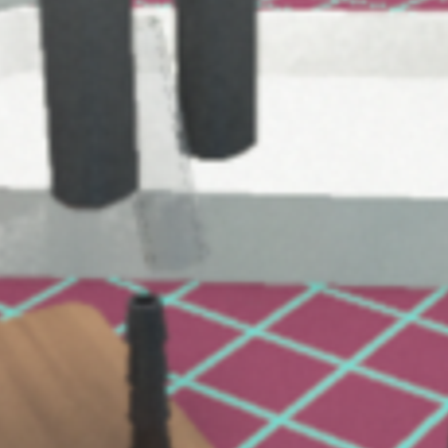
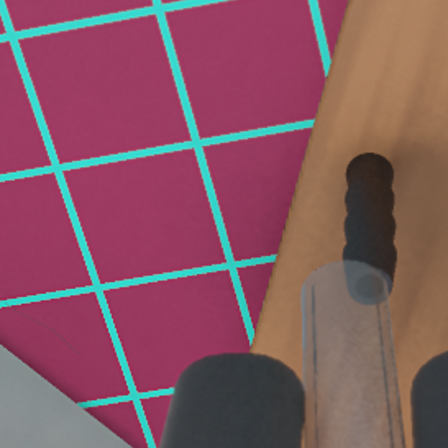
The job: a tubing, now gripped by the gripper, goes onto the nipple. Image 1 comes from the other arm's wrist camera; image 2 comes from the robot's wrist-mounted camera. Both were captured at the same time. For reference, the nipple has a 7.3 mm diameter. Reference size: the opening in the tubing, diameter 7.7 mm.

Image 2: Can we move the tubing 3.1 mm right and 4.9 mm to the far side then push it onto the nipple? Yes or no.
No. Tilt the tubing's back end 4° left and 10° to the near side, pivoting on its leading end. Then make that move, and push it straight on.
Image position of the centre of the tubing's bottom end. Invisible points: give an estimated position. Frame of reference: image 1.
(177, 259)
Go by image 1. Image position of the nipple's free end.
(144, 300)
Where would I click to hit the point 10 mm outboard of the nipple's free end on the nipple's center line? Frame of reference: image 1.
(142, 244)
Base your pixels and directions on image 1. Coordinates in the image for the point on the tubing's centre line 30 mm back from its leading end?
(139, 80)
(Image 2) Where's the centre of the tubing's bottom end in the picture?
(344, 290)
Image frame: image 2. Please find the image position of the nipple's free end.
(369, 286)
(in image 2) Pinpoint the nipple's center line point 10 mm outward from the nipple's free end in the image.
(369, 335)
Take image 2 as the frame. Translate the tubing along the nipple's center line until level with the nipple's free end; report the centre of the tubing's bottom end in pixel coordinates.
(345, 252)
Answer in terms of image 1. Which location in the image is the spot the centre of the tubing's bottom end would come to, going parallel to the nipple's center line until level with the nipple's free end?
(179, 305)
